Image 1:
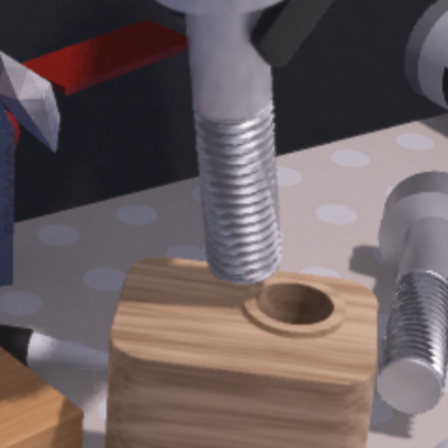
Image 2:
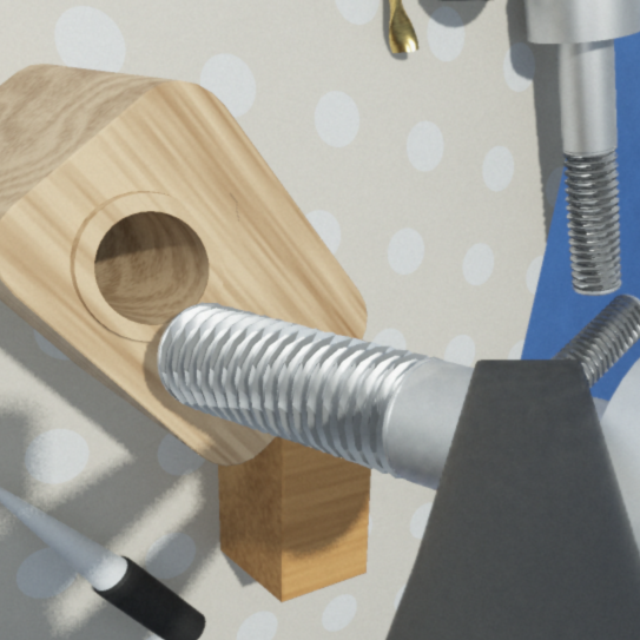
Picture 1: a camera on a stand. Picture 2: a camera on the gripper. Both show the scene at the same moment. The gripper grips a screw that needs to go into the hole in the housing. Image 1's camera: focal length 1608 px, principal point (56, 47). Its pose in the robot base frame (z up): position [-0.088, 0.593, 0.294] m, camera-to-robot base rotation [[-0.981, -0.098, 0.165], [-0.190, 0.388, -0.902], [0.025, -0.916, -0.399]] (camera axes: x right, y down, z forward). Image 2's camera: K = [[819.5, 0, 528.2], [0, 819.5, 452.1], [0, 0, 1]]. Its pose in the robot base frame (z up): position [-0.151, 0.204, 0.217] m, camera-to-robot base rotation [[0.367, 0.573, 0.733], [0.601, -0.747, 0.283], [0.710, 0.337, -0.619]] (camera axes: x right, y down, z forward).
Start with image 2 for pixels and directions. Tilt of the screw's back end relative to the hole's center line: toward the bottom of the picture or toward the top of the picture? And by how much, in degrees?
Up, 8 deg
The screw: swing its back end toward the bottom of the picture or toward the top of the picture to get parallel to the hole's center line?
Down
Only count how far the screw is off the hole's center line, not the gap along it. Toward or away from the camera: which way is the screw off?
Away from the camera
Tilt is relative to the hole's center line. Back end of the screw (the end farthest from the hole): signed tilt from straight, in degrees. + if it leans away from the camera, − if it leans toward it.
9°
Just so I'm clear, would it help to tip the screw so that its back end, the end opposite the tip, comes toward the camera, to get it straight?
Yes
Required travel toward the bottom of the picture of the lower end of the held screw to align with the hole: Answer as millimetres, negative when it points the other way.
-9.9
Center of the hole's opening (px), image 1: (294, 303)
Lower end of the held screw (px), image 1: (244, 261)
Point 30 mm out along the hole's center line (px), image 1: (304, 202)
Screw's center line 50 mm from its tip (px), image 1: (233, 107)
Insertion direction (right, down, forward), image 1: [-0.02, 0.92, 0.40]
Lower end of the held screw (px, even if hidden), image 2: (201, 355)
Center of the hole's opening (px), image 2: (154, 269)
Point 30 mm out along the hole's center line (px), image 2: (236, 307)
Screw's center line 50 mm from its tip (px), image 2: (412, 416)
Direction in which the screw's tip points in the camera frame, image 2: [-0.85, -0.25, 0.47]
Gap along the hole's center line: 7.2 mm
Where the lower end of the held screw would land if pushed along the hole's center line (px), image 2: (184, 345)
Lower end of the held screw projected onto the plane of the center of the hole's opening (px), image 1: (242, 285)
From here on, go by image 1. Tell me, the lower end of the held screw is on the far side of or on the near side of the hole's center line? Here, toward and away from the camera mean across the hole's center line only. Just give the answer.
Far side
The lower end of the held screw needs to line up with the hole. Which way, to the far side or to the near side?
Near side
